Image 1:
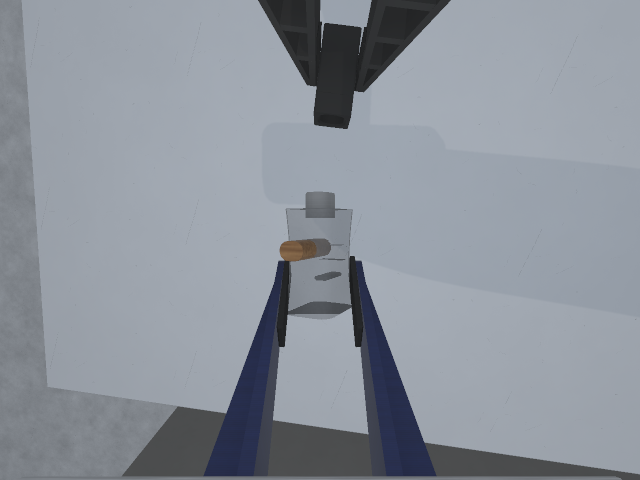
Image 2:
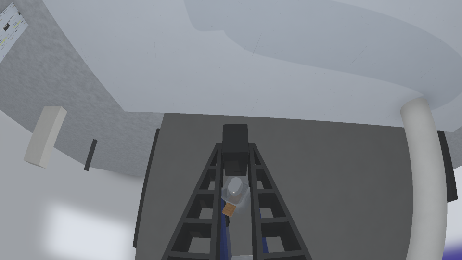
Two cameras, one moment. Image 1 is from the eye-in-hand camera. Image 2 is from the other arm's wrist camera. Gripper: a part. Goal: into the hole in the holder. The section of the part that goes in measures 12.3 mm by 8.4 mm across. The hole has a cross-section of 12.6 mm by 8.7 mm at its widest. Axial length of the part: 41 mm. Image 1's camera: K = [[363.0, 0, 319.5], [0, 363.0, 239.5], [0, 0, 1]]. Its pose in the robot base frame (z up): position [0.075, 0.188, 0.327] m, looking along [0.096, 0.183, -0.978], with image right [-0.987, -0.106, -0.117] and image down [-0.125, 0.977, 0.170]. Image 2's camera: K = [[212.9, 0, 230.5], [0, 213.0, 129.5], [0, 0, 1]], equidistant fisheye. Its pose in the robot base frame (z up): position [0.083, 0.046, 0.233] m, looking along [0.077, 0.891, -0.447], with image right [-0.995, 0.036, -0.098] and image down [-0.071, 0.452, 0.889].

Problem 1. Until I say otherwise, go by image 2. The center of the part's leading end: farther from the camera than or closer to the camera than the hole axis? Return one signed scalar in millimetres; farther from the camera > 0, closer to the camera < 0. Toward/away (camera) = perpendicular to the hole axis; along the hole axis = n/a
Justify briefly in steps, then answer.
Image 2: tip at (234, 184), hole at (235, 163)
Image 1: tip at (320, 192), hole at (331, 120)
Let g be the gap along the axis, d the offset away from image 2's camera, and s the offset to the right in image 2
s ≈ -0.8 mm
In image 2 it looks 15.0 mm out along the axis: 0.44 g - 0.9 d - 0.01 s = 15.0
In image 1 it looks 24.0 mm out along the axis: 0.96 g + 0.28 d = 24.0
Solving: g = 26.1 mm, d = -3.9 mm
Answer: -3.9
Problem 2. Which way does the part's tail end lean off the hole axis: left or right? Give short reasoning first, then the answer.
Tip at (234, 184)
30 mm back along its center line: (239, 196)
If it were straight, that would be at (235, 196)
The difference has a component of 4.3 px right
At about 1.2 px/mm, that's 4.3 / 1.2 = 3.6 mm
Its tail end leans asin(3.6 / 30) = 7° that way, so its tip points left
Answer: Right
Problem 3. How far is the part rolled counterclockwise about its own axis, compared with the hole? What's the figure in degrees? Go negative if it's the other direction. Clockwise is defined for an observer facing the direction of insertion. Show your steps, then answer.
Across its tip, its midline runs from (231, 191) to (238, 177)
Matched to the hole, that would run from (234, 192) to (234, 177)
So it's rolled about 27° counterclockwise
Answer: 27
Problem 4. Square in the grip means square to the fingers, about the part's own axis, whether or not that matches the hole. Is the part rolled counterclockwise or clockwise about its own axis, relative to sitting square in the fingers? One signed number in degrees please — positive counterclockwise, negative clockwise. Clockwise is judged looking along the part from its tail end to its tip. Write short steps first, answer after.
Across its tip, its midline runs from (231, 191) to (238, 177)
Square in the fingers, that would run from (234, 192) to (234, 177)
So it's rolled about 27° counterclockwise
Answer: 27
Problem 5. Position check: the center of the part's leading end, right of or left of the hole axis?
Left
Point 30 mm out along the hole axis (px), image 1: (321, 205)
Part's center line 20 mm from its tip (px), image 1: (320, 250)
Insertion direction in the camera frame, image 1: [0.12, -0.99, -0.04]
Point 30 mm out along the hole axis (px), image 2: (235, 181)
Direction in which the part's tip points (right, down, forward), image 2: [-0.14, -0.56, -0.82]
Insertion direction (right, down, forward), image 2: [-0.02, -0.58, -0.82]
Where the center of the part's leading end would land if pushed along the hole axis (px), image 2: (234, 169)
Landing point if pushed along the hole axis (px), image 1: (329, 117)
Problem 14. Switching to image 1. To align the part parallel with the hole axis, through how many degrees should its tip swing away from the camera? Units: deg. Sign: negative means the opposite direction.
1
